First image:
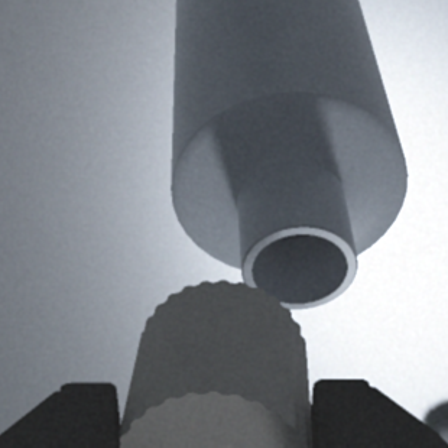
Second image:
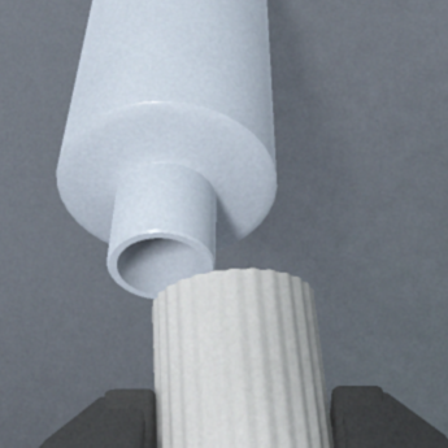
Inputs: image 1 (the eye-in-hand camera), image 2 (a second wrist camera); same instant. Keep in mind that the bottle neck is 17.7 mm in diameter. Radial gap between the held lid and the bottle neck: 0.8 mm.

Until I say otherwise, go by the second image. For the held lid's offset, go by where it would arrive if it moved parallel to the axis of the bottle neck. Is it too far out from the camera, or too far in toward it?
Too far in toward the camera, 6.1 mm.
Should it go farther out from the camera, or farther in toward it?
Farther out from the camera, 6.1 mm.
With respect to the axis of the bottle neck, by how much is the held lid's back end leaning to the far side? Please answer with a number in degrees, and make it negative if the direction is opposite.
+15
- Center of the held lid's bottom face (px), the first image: [222, 354]
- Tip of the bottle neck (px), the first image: [299, 270]
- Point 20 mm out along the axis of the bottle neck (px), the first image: [313, 375]
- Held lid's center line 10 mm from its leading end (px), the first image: [219, 396]
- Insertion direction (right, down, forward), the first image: [-0.01, -0.56, 0.83]
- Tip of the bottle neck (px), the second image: [161, 267]
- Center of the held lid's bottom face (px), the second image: [233, 302]
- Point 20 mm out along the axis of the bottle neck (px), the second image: [152, 373]
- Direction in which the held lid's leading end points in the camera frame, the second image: [-0.07, -0.84, 0.54]
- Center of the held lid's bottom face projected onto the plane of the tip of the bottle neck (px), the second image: [233, 244]
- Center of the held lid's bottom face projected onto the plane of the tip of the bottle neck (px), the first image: [220, 296]
